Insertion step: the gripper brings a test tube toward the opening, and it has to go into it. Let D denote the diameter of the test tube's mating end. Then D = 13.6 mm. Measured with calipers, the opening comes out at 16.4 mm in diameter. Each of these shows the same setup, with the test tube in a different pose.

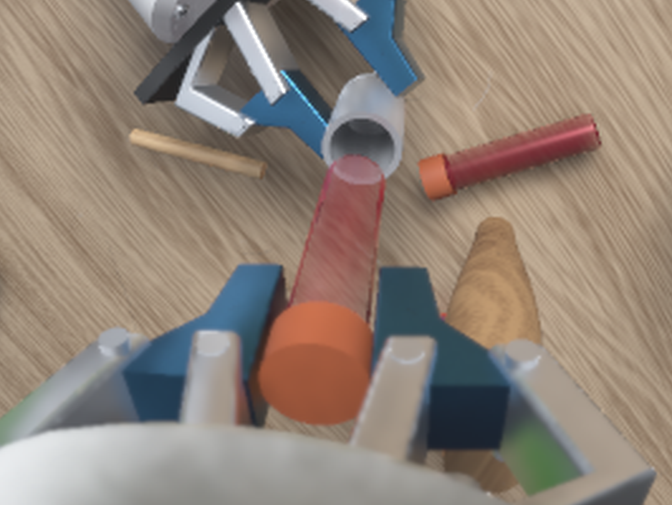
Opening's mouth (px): (362, 149)
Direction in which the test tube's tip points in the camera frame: [0.02, -0.55, 0.83]

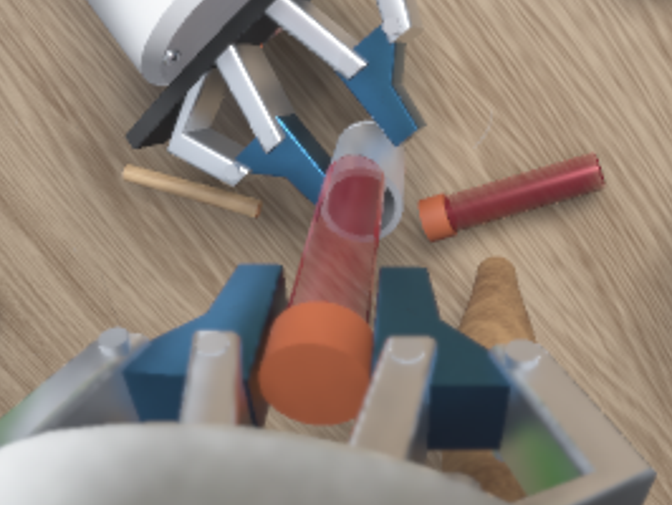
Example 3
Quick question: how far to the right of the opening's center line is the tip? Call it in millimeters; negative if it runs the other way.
-2.4
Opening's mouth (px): (361, 206)
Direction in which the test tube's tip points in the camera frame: [0.02, -0.55, 0.83]

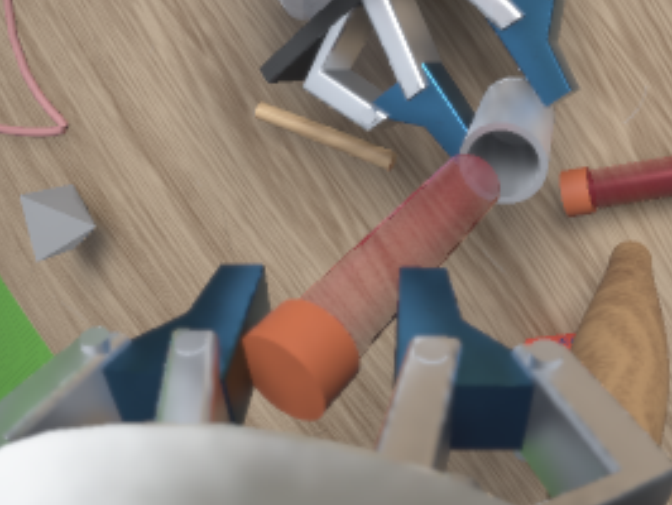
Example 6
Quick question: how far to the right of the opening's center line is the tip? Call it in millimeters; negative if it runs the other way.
-5.1
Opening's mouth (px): (502, 164)
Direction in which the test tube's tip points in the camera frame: [0.50, -0.53, 0.68]

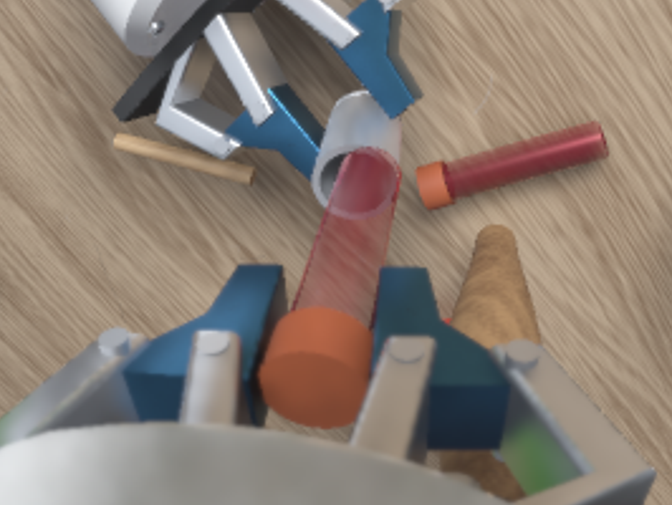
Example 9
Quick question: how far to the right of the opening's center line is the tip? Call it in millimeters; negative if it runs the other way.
3.3
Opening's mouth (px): (354, 183)
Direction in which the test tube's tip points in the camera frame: [0.08, -0.59, 0.80]

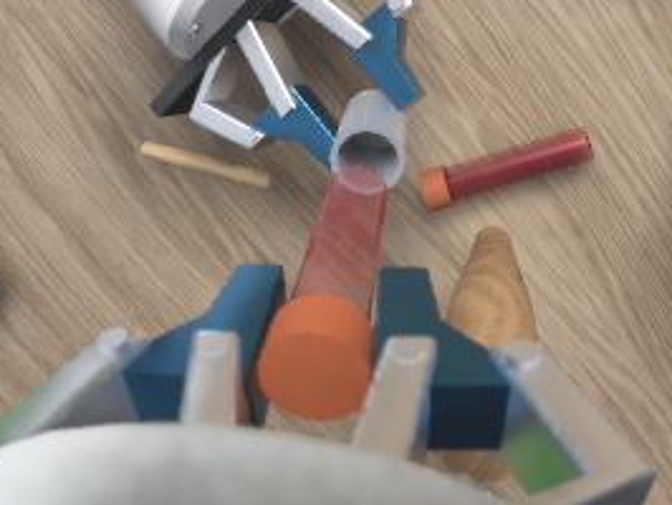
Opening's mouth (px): (367, 160)
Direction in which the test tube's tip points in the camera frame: [0.03, -0.50, 0.87]
